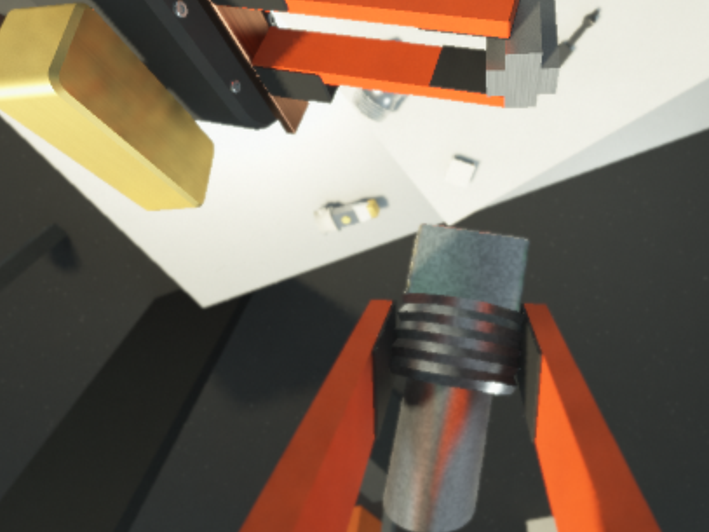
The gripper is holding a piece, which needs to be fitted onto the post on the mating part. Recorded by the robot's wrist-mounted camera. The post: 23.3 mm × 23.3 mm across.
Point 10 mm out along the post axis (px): [522, 107]

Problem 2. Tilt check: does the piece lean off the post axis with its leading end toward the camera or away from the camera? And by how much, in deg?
Toward, 9 degrees

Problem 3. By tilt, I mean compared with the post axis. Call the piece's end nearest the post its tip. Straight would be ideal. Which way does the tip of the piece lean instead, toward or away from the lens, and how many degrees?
Toward the lens, 9°
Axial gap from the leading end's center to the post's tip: 60.9 mm
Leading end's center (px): [474, 245]

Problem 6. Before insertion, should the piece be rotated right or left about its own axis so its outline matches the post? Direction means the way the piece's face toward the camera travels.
Left

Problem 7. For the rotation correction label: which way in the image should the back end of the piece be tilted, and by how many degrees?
Right, 9°

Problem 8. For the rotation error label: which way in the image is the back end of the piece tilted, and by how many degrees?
Left, 9°
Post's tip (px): [521, 82]
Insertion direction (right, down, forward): [0.03, -0.93, 0.38]

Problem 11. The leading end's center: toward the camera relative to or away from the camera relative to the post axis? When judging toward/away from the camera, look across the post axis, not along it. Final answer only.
Toward

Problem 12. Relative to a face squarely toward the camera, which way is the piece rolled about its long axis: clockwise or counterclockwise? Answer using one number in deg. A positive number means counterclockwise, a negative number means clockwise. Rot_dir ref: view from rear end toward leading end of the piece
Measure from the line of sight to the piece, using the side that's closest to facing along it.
4
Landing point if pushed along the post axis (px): [477, 73]
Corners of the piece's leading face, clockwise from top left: [417, 221], [530, 239], [521, 265], [430, 251]
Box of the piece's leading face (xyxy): [417, 221, 530, 265]
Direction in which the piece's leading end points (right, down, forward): [0.17, -0.96, 0.21]
